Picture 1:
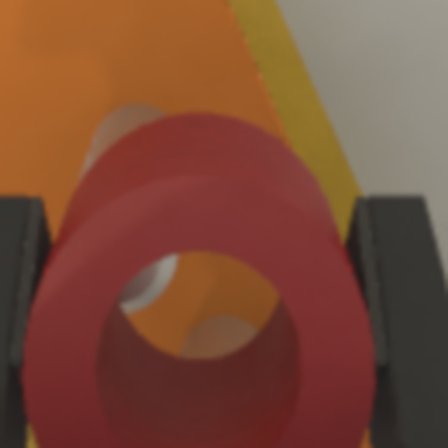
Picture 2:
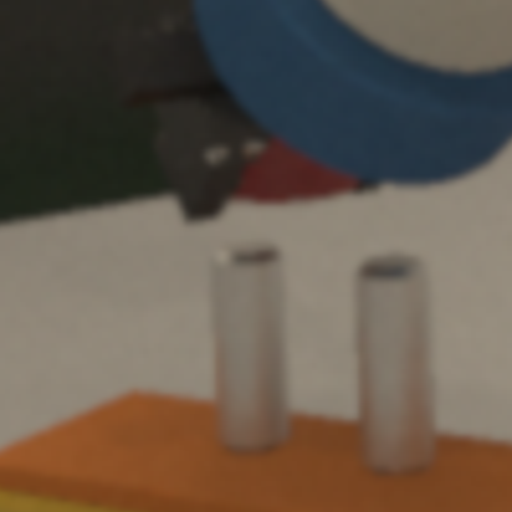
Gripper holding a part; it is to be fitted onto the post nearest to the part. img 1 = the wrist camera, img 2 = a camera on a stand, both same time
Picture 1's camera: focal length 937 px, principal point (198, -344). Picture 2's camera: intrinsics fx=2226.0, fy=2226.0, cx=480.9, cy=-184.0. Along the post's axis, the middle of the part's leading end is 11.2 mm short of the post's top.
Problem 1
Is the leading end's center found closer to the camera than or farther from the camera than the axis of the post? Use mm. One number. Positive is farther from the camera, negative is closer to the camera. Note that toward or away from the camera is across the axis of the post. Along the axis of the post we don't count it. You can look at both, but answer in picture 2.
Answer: 8
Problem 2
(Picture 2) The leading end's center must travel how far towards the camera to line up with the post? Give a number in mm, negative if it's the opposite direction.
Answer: 8
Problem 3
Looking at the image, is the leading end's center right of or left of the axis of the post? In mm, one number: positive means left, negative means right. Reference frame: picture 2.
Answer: -8
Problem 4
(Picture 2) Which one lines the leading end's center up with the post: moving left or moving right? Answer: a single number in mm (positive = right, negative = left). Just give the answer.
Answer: -8
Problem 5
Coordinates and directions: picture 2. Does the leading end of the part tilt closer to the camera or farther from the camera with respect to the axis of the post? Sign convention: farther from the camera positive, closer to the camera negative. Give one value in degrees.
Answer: 2
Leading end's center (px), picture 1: (198, 265)
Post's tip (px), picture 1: (116, 253)
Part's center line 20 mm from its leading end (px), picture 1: (198, 361)
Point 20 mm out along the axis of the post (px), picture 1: (100, 331)
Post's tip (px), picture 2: (247, 246)
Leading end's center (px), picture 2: (280, 186)
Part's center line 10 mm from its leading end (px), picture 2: (279, 140)
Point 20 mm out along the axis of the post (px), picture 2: (244, 154)
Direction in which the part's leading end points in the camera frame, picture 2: [0.01, 1.00, 0.06]
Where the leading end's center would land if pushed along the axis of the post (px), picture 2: (282, 236)
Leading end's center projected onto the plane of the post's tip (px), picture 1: (198, 227)
